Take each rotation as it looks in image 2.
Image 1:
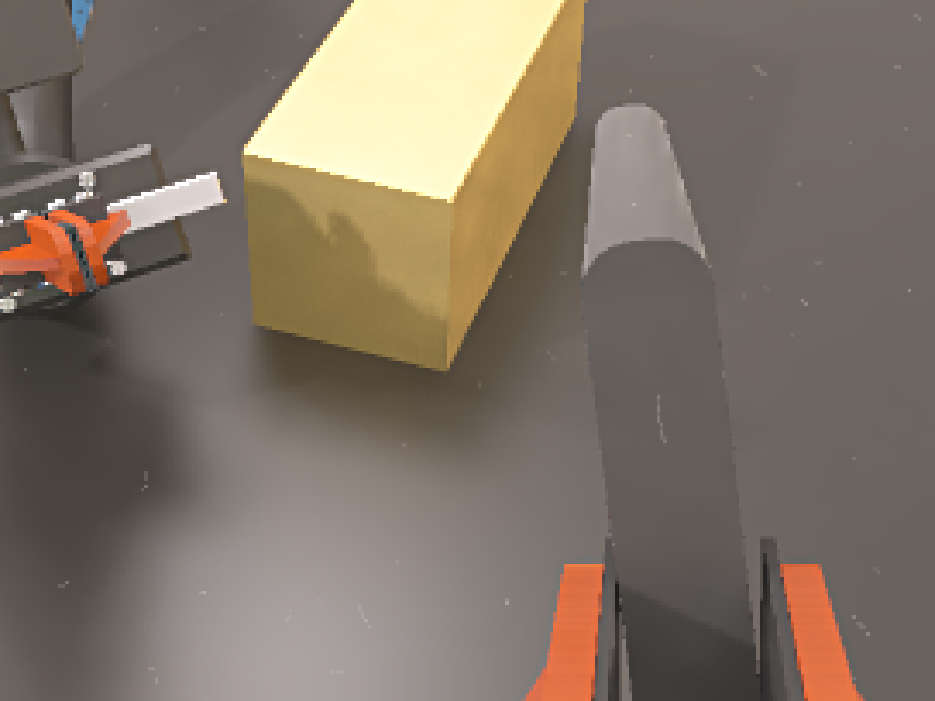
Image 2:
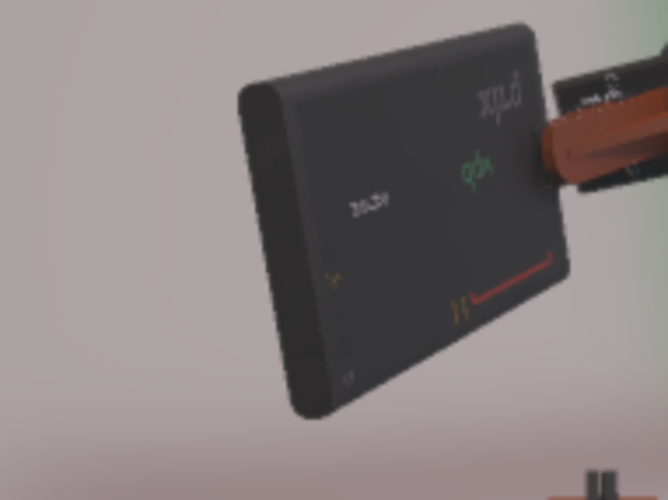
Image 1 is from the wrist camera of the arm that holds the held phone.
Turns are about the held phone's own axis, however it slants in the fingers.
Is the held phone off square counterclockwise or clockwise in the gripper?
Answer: clockwise
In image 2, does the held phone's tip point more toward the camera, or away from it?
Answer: toward
